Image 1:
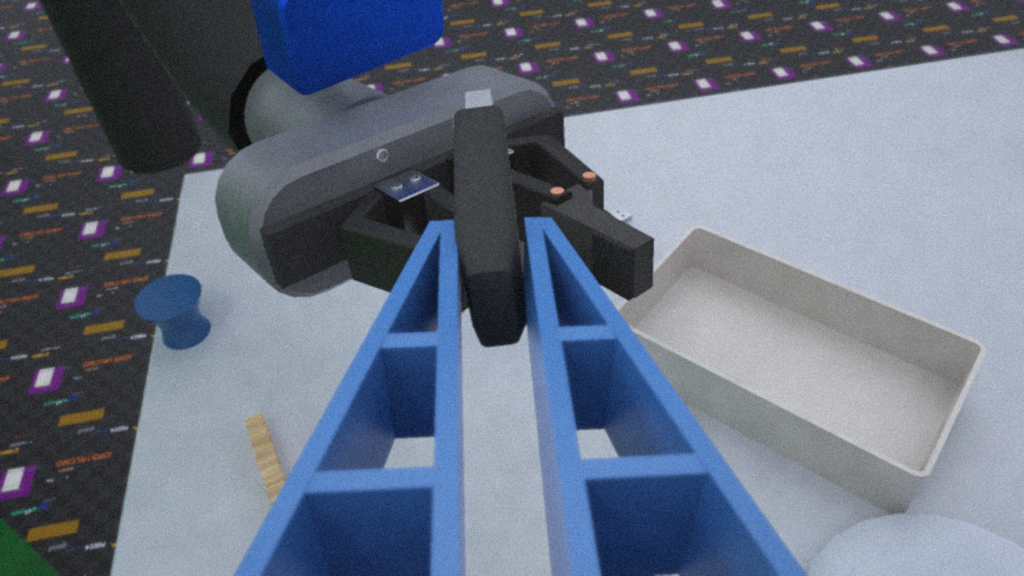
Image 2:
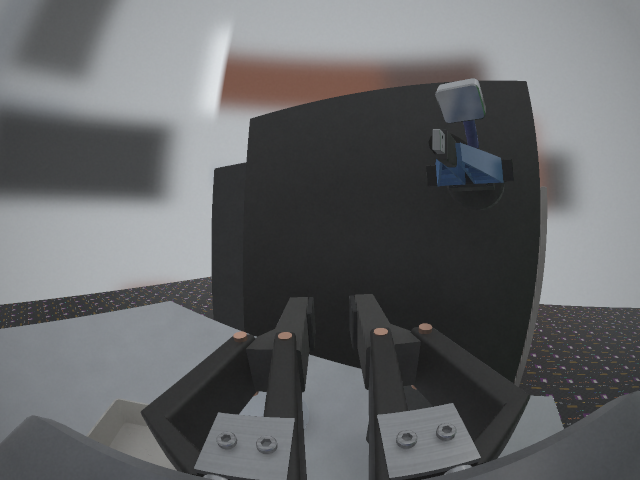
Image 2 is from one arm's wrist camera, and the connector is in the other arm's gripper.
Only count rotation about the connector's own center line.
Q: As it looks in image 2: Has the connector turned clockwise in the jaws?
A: yes

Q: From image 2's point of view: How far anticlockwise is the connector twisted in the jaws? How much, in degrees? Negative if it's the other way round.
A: -7
